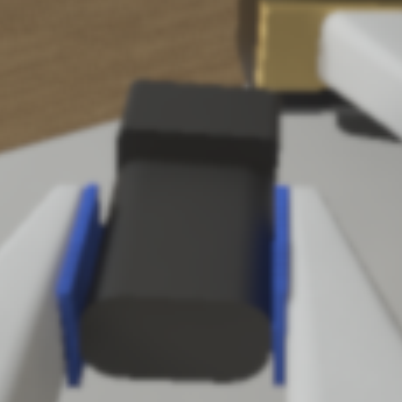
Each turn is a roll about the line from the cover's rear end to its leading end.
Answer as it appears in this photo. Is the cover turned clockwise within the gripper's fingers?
yes
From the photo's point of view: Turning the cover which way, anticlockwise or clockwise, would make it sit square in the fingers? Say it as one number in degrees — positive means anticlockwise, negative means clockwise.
4.3
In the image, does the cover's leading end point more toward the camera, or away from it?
away
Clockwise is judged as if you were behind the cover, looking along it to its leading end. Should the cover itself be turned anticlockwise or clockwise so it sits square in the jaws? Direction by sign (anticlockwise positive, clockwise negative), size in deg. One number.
4.3
